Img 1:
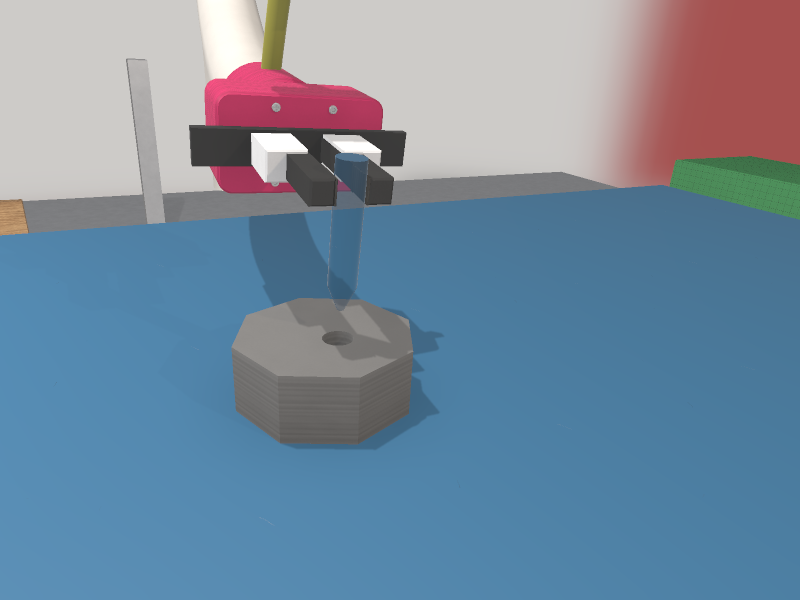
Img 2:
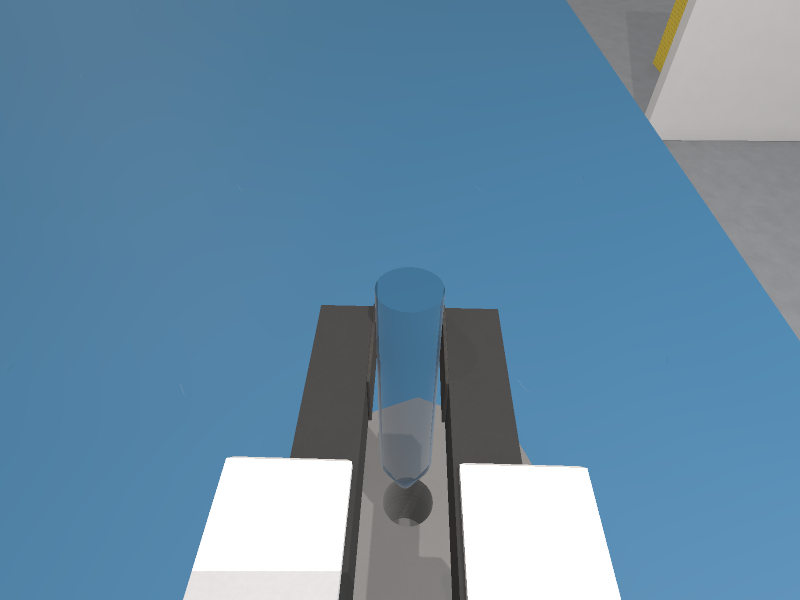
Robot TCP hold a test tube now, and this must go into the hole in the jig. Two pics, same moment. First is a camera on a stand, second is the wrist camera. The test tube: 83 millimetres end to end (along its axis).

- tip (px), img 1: (340, 309)
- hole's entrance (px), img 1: (338, 338)
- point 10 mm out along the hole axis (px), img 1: (338, 321)
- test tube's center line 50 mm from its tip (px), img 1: (347, 222)
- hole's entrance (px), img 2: (407, 501)
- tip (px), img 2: (405, 482)
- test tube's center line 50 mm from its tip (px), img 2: (407, 383)
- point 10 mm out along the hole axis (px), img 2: (408, 488)
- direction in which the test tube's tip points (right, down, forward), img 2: [-0.01, 0.75, 0.66]
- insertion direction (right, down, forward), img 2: [-0.03, 0.69, 0.73]
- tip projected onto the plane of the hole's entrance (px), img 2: (403, 504)
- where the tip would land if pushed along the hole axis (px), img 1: (339, 336)
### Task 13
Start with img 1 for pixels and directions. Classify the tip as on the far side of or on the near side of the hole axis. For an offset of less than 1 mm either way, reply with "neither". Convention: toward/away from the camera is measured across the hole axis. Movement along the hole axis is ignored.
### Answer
far side
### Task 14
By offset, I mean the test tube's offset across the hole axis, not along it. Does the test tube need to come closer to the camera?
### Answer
Yes.
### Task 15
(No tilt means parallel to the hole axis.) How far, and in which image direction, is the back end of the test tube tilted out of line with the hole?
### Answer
3° to the right
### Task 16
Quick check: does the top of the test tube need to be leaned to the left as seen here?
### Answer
Yes.
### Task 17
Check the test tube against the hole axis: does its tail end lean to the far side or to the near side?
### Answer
near side
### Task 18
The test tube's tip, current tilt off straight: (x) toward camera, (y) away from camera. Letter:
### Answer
y
